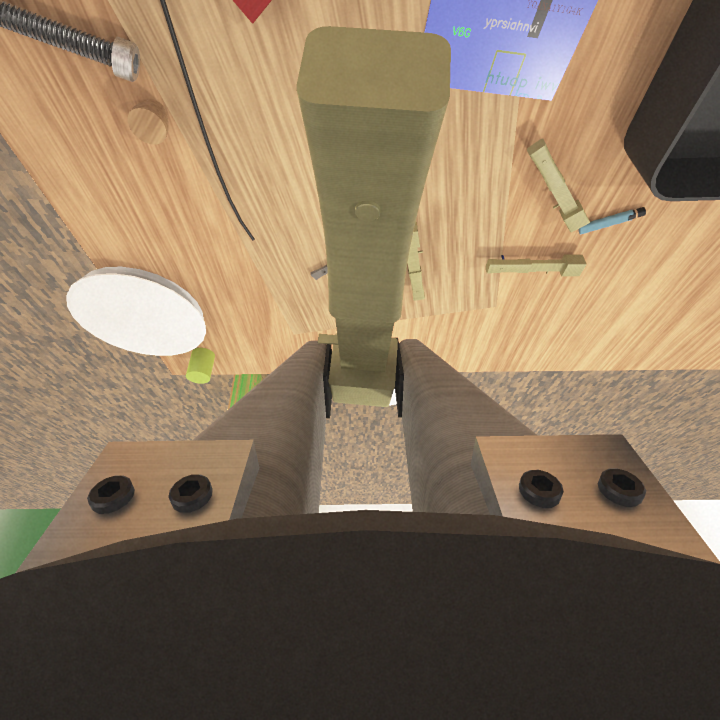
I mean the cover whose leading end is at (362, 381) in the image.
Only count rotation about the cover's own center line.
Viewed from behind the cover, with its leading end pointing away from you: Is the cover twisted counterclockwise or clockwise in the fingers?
Clockwise
